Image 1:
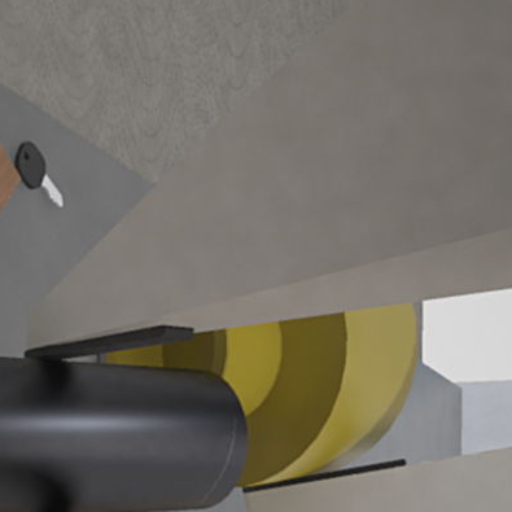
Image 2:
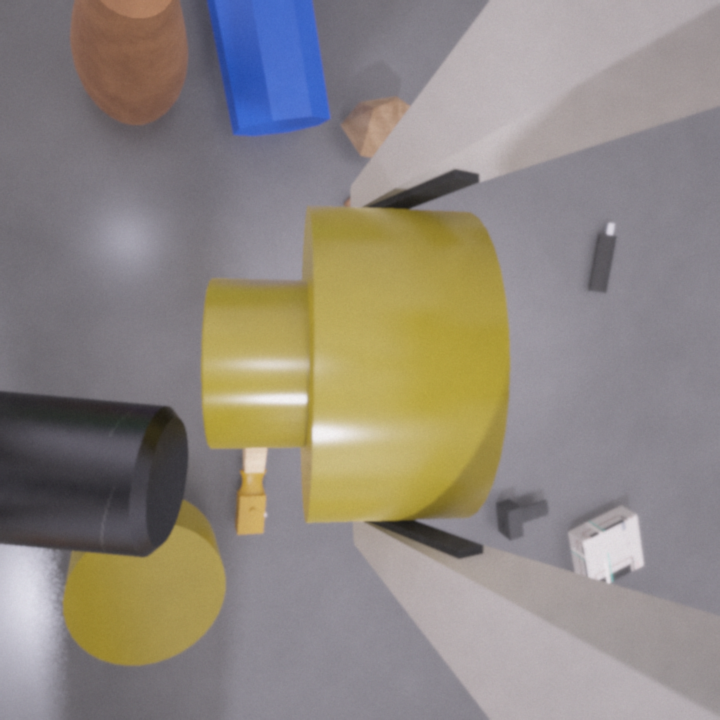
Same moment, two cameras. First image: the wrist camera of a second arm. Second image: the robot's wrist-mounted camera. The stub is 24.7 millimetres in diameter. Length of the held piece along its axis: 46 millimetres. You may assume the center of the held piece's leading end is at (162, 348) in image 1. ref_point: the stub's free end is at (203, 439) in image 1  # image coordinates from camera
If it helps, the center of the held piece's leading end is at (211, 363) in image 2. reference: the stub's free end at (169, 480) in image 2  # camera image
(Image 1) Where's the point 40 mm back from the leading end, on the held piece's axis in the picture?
(277, 351)
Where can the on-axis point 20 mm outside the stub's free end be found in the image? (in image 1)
(280, 439)
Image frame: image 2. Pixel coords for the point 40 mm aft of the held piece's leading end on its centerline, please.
(423, 364)
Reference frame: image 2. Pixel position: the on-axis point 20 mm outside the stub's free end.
(288, 491)
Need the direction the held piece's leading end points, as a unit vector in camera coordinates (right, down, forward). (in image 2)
[-0.99, -0.01, -0.13]
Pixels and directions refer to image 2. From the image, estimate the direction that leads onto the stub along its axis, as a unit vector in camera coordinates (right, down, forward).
[-1.00, -0.09, 0.01]
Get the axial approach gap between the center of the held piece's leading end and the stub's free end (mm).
3 mm
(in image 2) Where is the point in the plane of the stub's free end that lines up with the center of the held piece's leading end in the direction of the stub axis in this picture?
(197, 361)
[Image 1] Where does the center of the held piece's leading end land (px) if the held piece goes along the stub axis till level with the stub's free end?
(151, 347)
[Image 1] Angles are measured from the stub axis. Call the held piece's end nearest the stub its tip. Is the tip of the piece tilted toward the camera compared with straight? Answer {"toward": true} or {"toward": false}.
{"toward": true}
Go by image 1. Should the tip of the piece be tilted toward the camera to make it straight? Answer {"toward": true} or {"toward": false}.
{"toward": false}
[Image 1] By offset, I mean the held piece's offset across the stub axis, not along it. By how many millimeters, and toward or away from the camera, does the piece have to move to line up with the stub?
15 mm toward the camera.
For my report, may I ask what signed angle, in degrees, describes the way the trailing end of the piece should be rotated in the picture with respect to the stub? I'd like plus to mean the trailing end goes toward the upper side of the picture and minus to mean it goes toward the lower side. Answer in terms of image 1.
-3°
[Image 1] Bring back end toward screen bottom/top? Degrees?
Toward screen bottom, 3°
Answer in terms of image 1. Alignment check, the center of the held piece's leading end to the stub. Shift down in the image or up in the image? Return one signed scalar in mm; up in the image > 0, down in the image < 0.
-17
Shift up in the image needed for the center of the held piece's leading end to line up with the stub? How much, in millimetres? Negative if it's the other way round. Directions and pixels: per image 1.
-17
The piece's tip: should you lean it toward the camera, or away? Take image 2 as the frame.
away
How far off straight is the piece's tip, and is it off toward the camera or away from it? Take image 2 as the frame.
7°, toward the camera
